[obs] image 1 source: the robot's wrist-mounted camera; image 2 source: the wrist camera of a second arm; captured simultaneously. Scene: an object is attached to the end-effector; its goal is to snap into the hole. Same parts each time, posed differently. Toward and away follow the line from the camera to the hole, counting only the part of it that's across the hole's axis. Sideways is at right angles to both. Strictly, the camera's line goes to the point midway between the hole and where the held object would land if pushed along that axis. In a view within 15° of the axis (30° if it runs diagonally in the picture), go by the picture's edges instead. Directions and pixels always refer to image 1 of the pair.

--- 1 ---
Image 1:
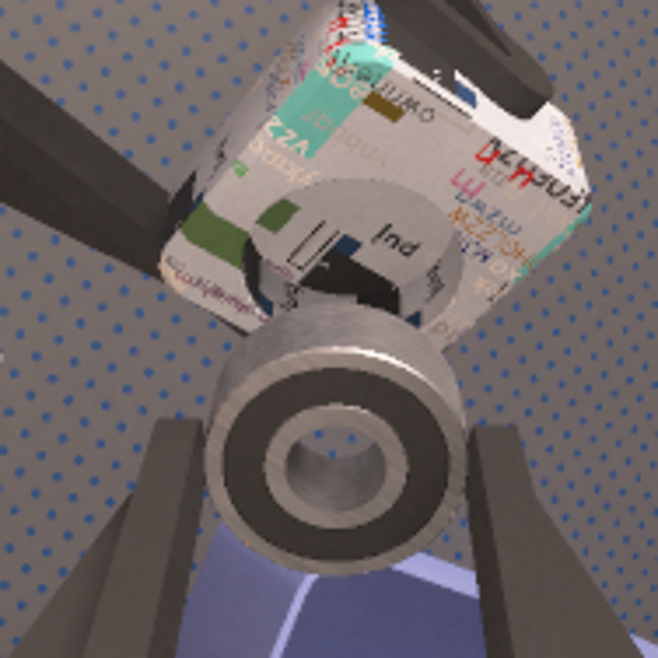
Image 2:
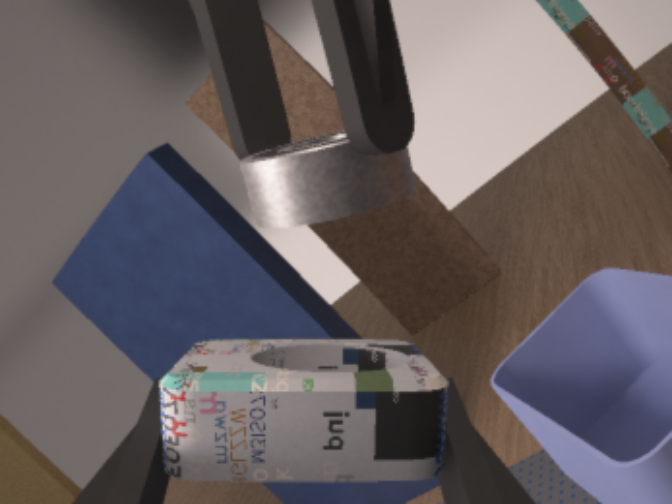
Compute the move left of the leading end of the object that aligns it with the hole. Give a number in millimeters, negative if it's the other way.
-2.3
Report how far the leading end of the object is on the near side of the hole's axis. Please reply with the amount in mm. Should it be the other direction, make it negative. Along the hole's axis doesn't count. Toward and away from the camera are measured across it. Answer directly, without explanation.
1.0
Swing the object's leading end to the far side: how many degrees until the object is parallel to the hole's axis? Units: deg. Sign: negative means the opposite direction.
-18
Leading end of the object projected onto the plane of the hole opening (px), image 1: [336, 264]
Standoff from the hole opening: 29.2 mm

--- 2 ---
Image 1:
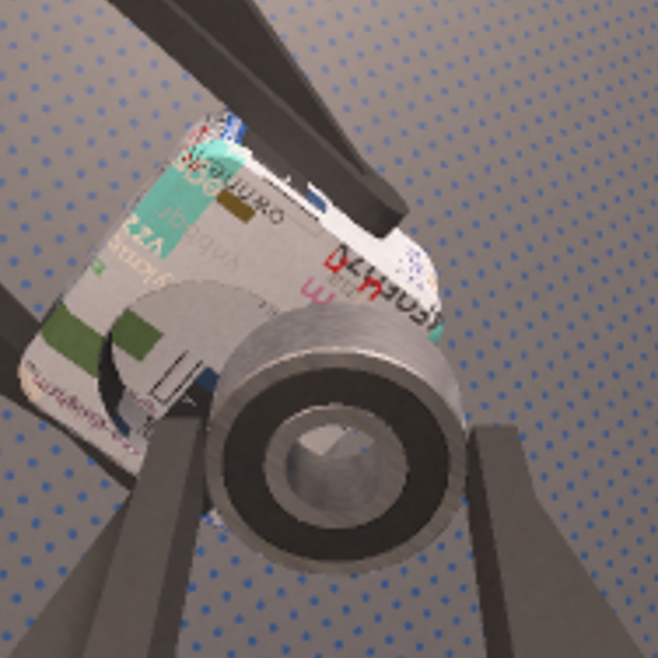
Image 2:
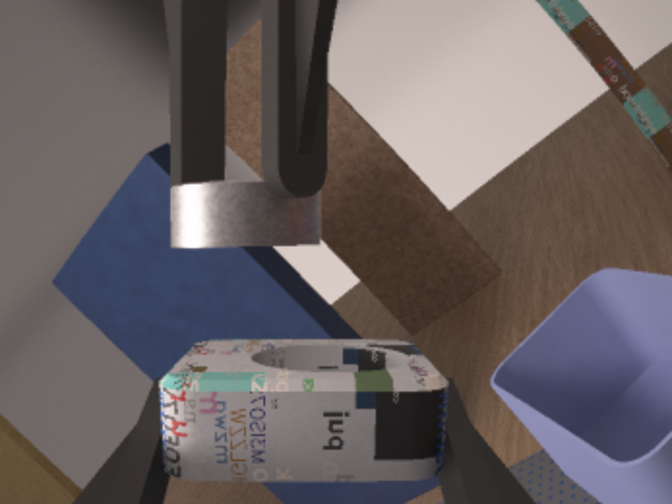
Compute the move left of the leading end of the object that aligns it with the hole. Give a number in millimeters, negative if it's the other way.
17.7
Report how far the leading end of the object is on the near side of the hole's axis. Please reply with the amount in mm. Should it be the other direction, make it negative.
9.4
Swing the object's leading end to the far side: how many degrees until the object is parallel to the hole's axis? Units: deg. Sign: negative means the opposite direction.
0
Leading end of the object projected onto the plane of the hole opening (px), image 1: [338, 341]
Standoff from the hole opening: 21.3 mm

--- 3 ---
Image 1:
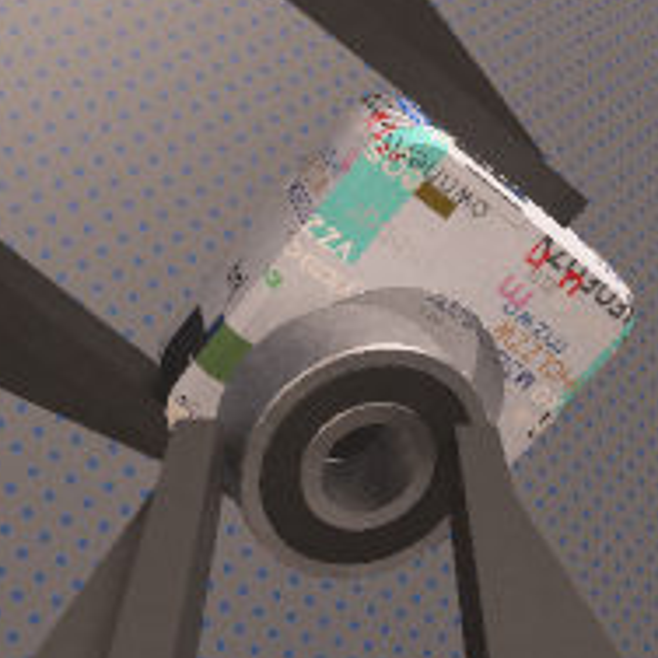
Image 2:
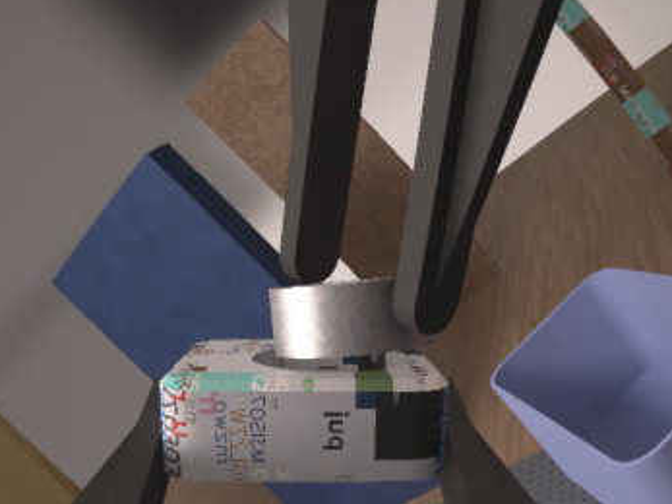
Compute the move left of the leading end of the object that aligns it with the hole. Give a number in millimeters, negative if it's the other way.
-6.5
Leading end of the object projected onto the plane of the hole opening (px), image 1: [332, 409]
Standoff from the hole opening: 2.8 mm
